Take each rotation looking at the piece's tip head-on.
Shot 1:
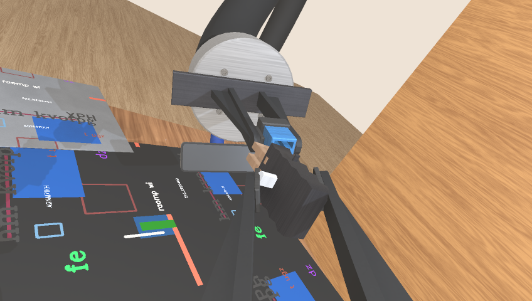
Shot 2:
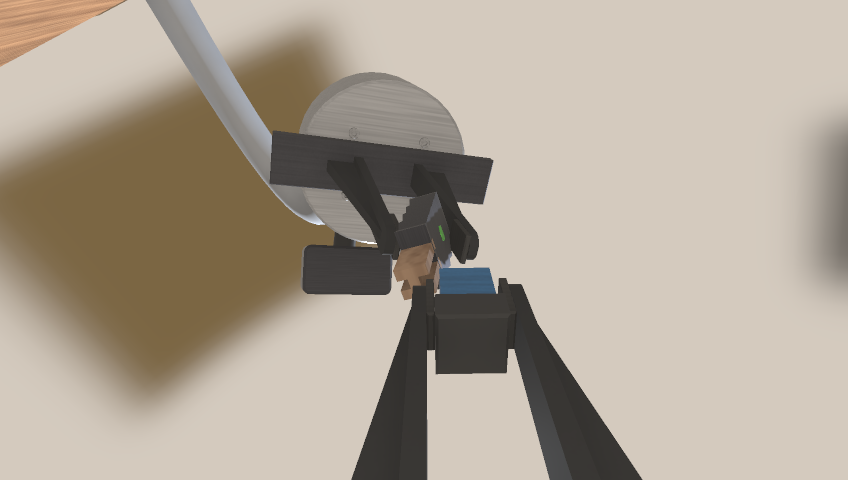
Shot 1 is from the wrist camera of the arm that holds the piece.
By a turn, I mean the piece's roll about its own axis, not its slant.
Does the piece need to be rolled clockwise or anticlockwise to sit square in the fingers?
Clockwise
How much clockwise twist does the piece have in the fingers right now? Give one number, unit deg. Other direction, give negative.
-29
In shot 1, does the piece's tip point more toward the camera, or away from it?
Away
